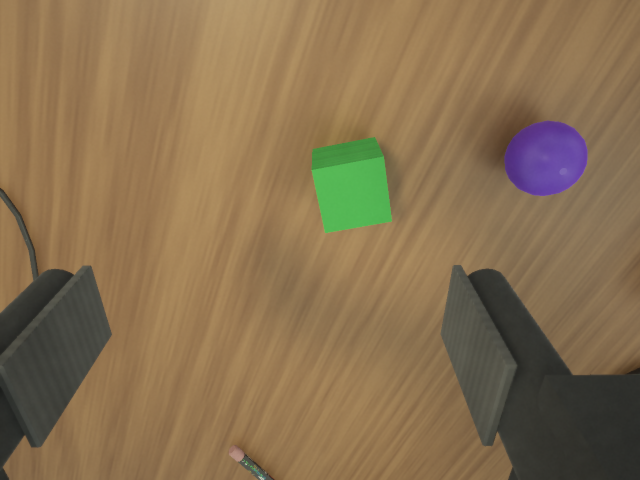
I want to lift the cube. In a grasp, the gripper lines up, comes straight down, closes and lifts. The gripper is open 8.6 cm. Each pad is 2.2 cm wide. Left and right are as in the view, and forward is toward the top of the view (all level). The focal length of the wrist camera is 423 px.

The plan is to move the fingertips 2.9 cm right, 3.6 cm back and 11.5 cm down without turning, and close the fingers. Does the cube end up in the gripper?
No

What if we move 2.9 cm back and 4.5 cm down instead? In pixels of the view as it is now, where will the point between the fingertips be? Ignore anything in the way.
(289, 291)

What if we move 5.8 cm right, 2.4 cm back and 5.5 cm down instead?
(437, 264)
